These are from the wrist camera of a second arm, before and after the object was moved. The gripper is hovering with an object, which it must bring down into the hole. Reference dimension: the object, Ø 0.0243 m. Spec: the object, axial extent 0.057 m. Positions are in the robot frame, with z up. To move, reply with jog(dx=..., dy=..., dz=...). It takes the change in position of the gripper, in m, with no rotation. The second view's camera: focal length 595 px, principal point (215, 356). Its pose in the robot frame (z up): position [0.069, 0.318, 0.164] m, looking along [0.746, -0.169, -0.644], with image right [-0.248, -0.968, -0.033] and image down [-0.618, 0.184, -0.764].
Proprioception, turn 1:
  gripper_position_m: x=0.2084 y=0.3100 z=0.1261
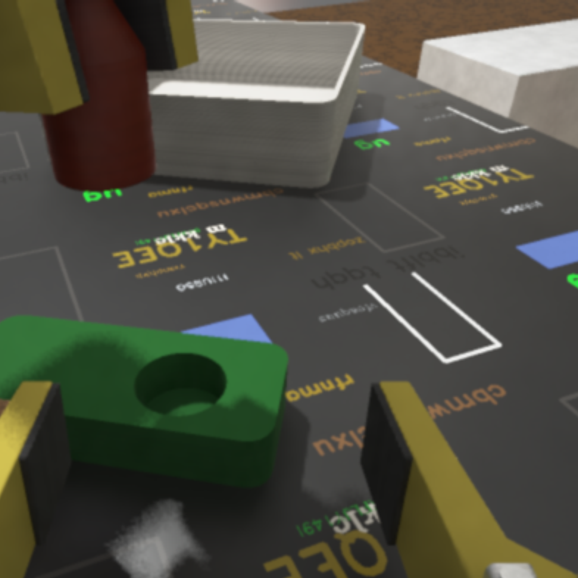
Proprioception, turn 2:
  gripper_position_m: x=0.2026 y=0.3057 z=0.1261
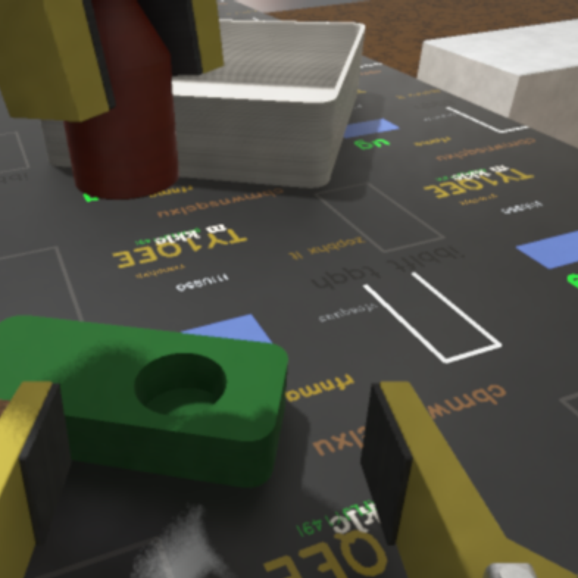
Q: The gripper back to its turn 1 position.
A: jog(dx=0.0058, dy=0.0043, dz=0.0000)
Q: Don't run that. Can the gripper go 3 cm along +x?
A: jog(dx=0.0300, dy=0.0000, dz=0.0000)
